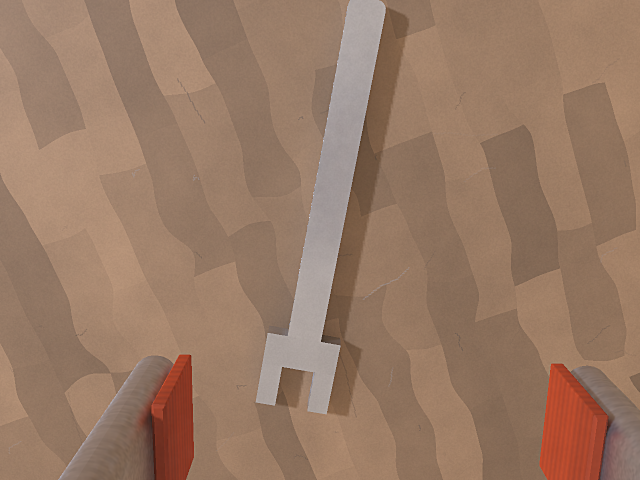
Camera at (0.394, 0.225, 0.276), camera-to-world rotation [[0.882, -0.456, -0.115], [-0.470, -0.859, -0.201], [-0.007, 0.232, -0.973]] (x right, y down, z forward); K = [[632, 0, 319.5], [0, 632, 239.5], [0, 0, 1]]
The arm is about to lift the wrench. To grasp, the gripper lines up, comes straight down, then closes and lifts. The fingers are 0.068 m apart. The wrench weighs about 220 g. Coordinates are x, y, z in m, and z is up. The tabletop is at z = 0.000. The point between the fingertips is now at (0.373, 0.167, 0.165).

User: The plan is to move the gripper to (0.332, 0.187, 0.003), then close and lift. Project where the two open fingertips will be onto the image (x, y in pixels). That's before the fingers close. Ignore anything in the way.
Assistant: (164, 230) and (317, 234)

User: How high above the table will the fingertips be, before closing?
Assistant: 0.003 m

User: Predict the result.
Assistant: A finger hits the wrench on the way in.

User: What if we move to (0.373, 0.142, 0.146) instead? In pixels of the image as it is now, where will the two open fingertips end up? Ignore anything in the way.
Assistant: (265, 453) and (559, 460)

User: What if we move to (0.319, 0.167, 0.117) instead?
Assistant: (60, 405) and (305, 411)

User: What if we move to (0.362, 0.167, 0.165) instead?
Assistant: (145, 429) and (492, 438)

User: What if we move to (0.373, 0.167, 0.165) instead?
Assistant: (191, 407) and (543, 416)

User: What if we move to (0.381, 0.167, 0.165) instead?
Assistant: (229, 388) and (583, 396)

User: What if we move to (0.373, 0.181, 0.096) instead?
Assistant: (217, 255) and (447, 261)
